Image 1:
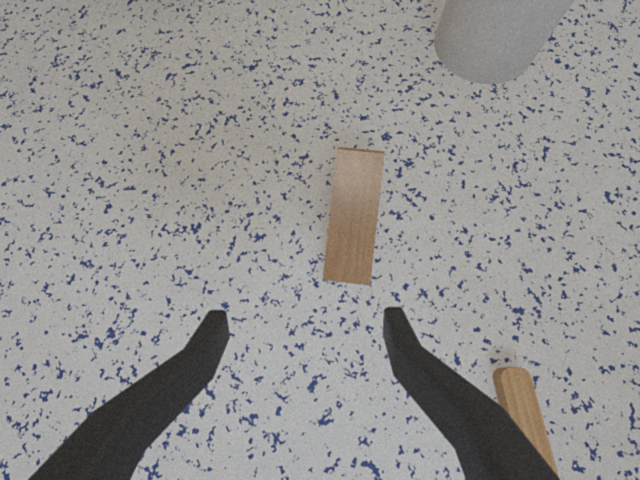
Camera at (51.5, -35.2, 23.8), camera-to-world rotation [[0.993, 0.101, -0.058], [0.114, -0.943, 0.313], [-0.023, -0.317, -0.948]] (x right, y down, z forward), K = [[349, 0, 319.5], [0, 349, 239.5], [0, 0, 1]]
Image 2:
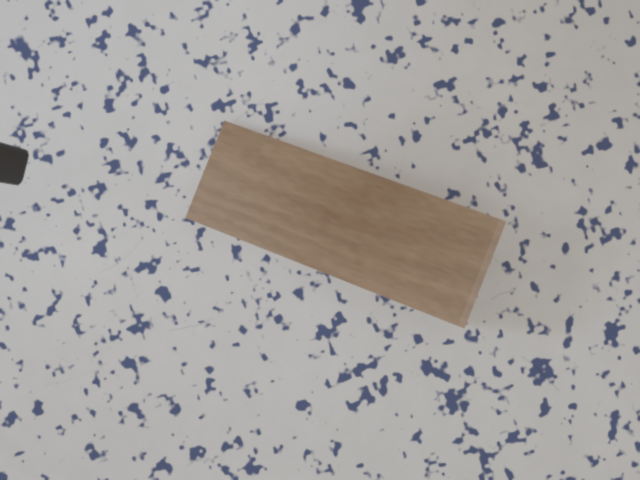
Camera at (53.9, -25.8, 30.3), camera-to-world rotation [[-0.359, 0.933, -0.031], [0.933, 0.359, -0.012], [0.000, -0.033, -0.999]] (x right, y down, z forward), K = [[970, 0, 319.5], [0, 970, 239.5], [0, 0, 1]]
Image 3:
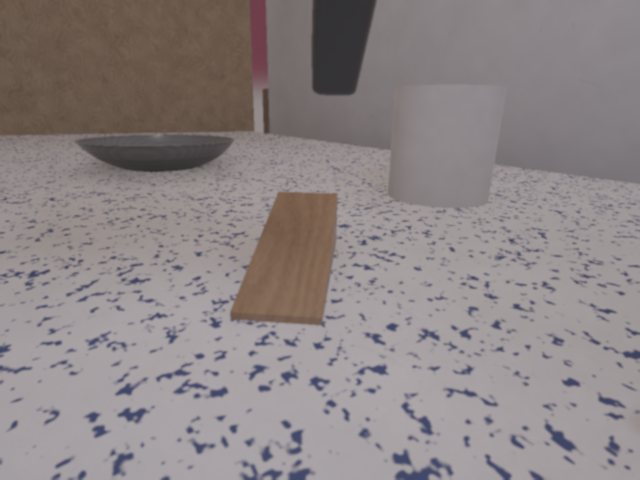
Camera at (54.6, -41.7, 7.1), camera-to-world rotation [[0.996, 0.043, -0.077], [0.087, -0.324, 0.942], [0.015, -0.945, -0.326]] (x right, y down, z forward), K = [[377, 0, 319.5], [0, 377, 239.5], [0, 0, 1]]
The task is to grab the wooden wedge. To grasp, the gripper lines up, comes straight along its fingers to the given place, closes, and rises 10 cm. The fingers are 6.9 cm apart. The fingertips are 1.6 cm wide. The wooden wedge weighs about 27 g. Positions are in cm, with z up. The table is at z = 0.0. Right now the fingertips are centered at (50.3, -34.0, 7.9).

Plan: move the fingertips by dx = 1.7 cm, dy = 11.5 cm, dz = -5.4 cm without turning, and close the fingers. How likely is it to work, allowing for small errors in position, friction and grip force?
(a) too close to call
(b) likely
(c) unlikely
b

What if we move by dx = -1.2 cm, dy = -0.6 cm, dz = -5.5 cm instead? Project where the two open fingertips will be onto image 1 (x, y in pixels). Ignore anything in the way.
(231, 341) and (347, 339)

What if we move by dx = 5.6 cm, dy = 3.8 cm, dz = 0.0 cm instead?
(359, 256) and (507, 254)
